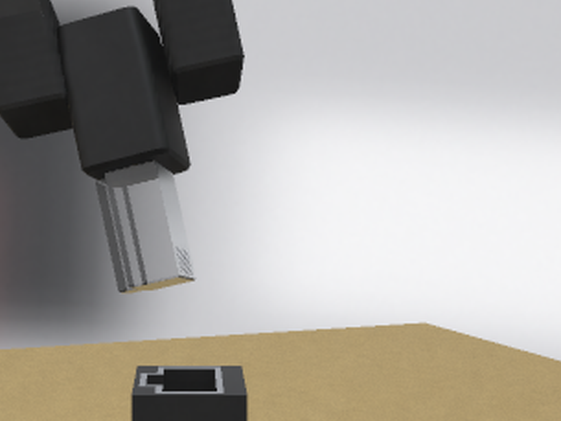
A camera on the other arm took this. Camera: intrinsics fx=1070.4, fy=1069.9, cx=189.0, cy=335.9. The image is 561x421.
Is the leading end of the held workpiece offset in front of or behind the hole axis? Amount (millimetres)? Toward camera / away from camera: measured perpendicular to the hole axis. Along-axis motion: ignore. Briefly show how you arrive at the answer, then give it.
Tip at [163, 284], hole at [189, 379]
Gap along the axis ≈ 12.8 mm
Pushed straight in, it lands at [164, 380]
Its miss has a component of 0.2 px toward the viewer
Scale that way ≈ 1.92 px/mm
Offset = 0.2 / 1.92 = 0.1 mm
Final answer: in front, 0.1 mm

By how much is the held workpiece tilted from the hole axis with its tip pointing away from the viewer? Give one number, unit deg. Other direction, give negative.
-14

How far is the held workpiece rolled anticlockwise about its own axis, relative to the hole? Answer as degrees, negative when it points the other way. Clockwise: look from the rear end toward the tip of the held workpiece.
-9

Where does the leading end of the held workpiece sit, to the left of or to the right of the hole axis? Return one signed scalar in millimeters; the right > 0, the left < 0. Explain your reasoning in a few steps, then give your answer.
Tip at [163, 284], hole at [189, 379]
Gap along the axis ≈ 12.8 mm
Pushed straight in, it lands at [164, 380]
Its miss has a component of 25.2 px to the left
Scale that way ≈ 7.55 px/mm
Offset = 25.2 / 7.55 = 3.3 mm
Final answer: -3.3

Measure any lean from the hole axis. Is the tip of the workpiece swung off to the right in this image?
Yes.

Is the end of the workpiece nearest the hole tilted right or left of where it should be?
right

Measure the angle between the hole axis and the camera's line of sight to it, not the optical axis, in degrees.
75 degrees

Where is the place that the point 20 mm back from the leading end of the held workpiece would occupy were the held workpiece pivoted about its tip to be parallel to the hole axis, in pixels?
[162, 127]

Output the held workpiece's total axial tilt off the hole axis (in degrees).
18 degrees
